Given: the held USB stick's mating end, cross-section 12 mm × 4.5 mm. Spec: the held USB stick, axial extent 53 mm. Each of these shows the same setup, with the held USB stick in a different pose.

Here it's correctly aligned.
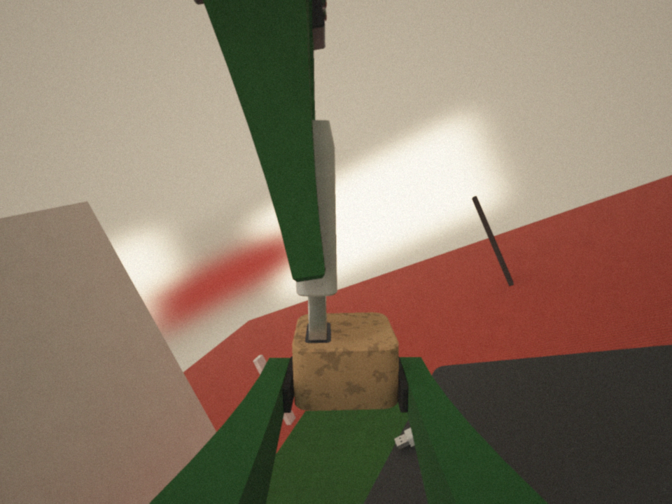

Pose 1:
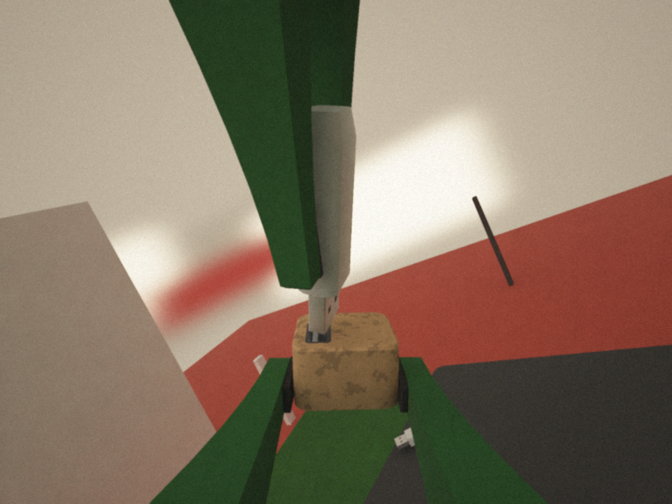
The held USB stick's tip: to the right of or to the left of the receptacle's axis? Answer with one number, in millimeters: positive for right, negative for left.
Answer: 1.6
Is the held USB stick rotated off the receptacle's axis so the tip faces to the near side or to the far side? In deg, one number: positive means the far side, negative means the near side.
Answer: 16
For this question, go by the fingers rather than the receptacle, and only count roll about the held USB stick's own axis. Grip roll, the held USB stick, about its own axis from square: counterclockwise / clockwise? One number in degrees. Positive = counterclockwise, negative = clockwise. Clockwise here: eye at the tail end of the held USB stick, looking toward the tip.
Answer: 0
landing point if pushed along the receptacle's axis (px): (324, 331)
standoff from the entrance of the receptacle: 3.2 mm

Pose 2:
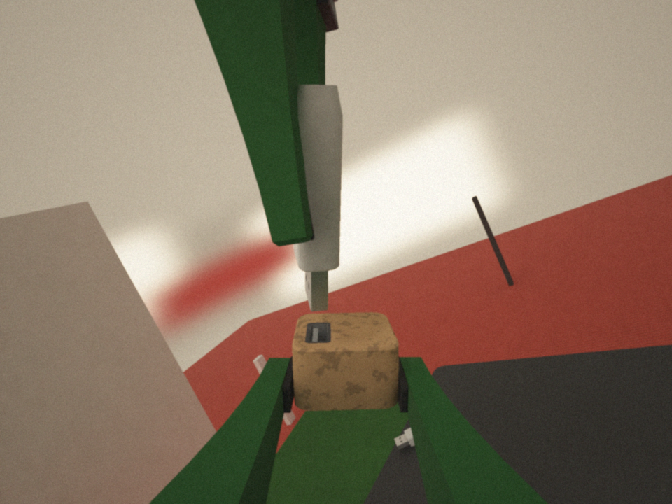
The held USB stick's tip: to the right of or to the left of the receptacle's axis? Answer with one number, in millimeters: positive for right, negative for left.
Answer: -0.4
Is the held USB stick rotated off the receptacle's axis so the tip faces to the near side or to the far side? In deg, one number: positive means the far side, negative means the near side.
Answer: 13
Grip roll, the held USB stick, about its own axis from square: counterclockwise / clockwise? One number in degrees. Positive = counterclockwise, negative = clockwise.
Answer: 21
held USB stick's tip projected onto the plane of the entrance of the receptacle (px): (316, 328)
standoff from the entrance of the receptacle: 8.2 mm

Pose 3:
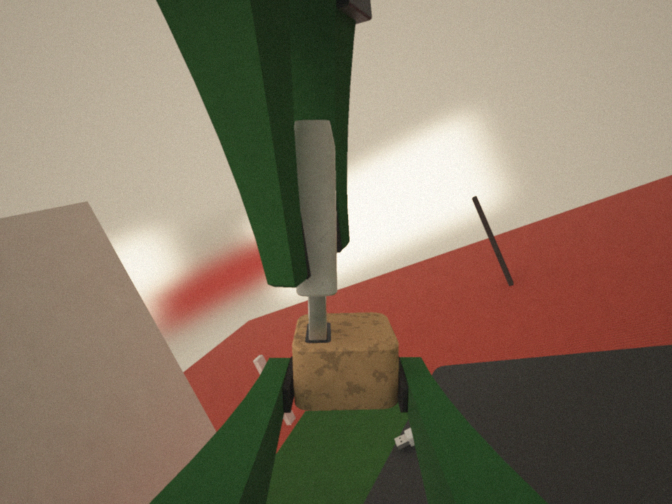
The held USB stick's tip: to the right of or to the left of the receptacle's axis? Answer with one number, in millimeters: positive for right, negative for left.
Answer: 0.0
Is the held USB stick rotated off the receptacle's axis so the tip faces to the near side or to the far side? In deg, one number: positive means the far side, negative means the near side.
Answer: 0
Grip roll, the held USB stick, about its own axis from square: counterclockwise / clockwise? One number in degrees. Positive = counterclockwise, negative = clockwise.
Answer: 25
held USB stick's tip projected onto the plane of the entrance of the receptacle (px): (318, 332)
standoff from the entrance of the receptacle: 0.2 mm

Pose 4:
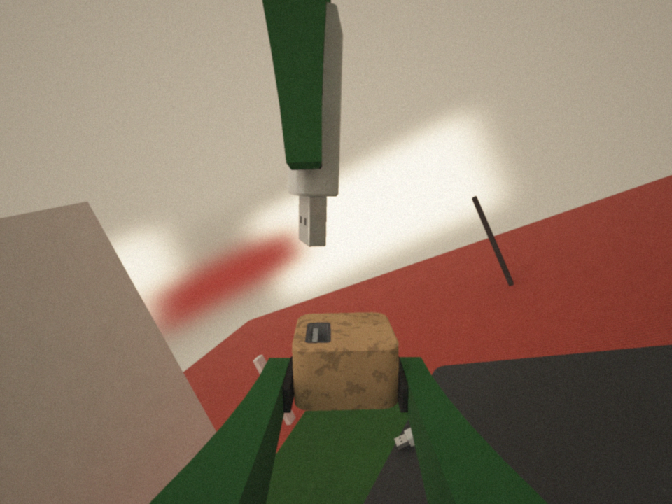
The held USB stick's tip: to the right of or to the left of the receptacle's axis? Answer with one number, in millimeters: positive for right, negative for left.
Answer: -1.2
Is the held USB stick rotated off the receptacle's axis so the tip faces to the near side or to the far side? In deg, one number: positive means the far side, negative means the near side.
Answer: 0
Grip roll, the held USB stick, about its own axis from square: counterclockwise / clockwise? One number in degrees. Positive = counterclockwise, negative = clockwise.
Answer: 16
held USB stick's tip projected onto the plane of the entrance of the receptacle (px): (314, 333)
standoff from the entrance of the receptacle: 24.4 mm

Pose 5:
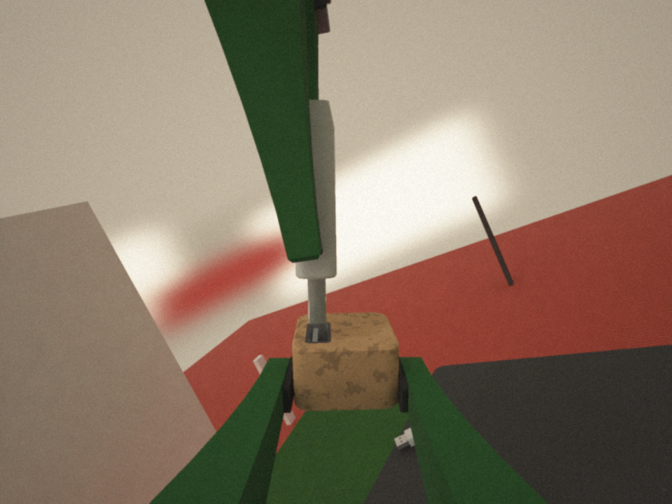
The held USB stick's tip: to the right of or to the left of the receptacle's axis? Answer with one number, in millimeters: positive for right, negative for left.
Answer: 0.0
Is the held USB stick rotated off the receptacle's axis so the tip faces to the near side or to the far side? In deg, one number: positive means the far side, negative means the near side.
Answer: 0
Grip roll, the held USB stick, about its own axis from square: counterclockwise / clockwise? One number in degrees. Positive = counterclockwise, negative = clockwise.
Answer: 3
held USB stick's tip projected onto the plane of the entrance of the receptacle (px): (318, 332)
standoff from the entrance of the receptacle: 4.5 mm

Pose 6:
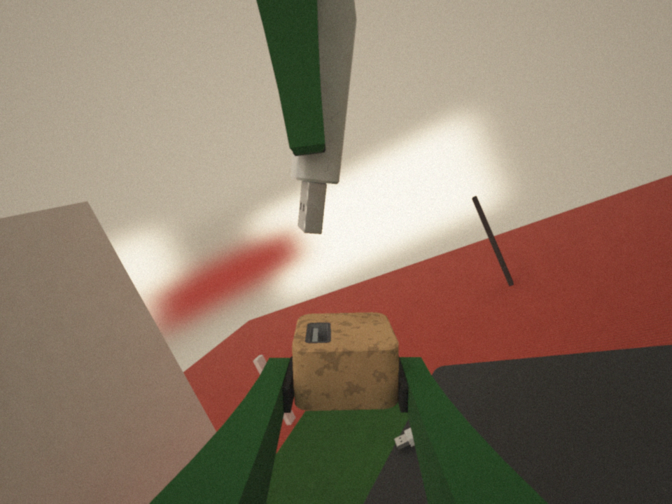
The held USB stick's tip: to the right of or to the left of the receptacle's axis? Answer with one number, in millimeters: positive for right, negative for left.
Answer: -1.7
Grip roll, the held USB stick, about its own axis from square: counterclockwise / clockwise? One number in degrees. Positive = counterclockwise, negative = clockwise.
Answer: 11
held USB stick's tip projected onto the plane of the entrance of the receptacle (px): (312, 335)
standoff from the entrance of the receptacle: 27.7 mm
